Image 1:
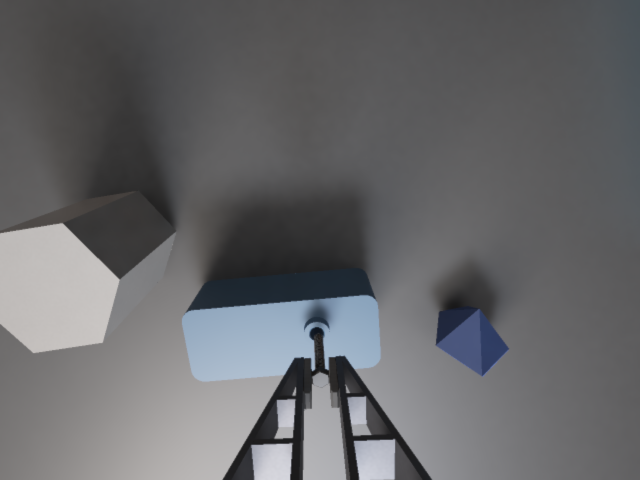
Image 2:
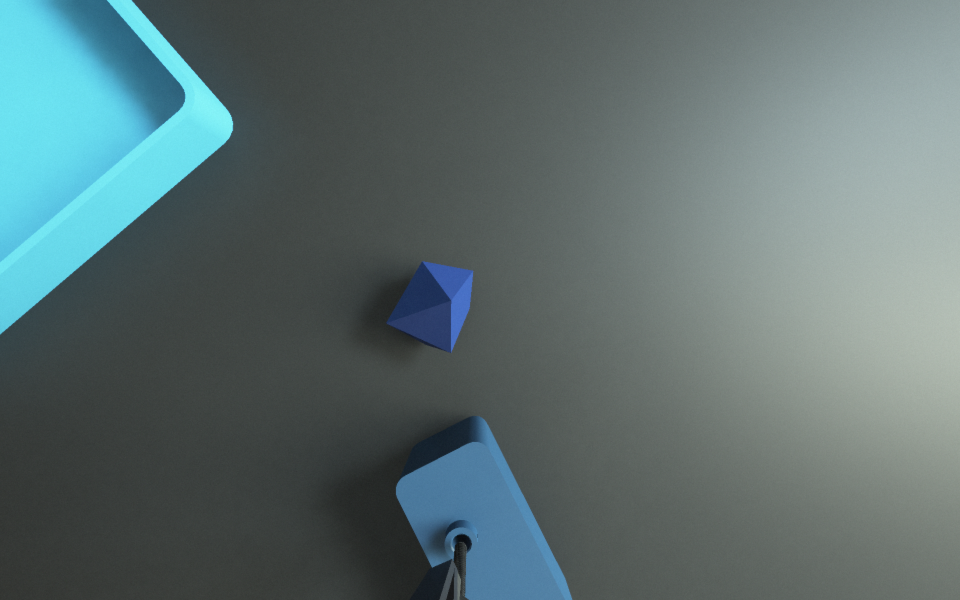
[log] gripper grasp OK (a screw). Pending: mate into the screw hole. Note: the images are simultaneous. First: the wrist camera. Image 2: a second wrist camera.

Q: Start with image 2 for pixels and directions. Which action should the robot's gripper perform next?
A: It's lined up and straight, so push it straight in.
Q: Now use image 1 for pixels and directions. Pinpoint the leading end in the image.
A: (318, 337)
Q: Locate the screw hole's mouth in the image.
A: (316, 333)
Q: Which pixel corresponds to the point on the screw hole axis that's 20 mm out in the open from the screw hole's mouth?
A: (318, 369)
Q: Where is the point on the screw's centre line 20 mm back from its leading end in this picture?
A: (320, 374)
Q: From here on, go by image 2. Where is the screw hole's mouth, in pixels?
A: (461, 544)
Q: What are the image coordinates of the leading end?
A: (460, 547)
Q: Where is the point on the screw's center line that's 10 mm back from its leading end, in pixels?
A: (459, 573)
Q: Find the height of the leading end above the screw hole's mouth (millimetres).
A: 2.2 mm
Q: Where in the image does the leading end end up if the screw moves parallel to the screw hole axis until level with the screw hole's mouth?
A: (460, 542)
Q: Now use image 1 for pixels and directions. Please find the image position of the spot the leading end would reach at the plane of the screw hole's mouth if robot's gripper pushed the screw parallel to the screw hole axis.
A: (318, 334)
